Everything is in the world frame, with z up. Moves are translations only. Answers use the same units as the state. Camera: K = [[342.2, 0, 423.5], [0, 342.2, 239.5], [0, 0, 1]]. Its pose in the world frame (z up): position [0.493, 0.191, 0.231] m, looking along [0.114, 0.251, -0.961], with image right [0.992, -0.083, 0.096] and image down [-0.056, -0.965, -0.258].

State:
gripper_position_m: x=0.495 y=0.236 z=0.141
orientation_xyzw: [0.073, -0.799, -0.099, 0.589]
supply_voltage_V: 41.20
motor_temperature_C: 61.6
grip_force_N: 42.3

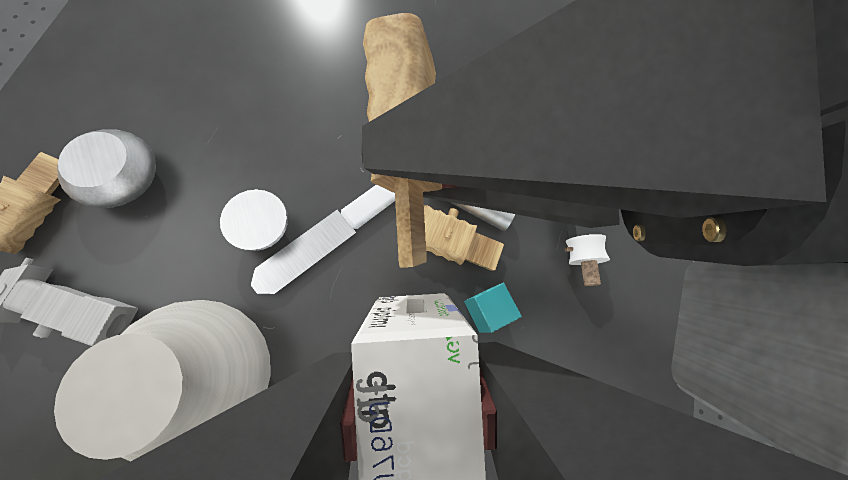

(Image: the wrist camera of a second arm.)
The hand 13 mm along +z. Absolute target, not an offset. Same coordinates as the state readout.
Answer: x=0.495 y=0.236 z=0.154
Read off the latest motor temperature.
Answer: 61.6 C
